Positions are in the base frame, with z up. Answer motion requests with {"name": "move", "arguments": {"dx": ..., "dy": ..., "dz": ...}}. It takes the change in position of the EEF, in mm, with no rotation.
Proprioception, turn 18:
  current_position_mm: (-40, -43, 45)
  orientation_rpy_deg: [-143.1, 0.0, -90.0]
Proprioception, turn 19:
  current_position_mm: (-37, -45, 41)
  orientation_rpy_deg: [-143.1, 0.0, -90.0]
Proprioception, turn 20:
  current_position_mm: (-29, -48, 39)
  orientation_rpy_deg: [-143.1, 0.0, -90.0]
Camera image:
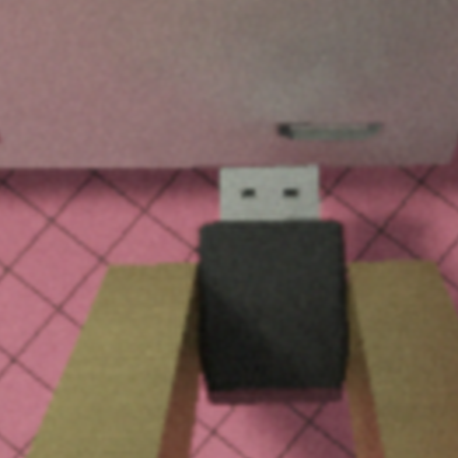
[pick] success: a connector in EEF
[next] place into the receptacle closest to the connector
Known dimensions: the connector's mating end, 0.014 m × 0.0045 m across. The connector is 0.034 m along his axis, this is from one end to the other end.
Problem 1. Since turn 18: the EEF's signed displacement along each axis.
(11, -5, -6)
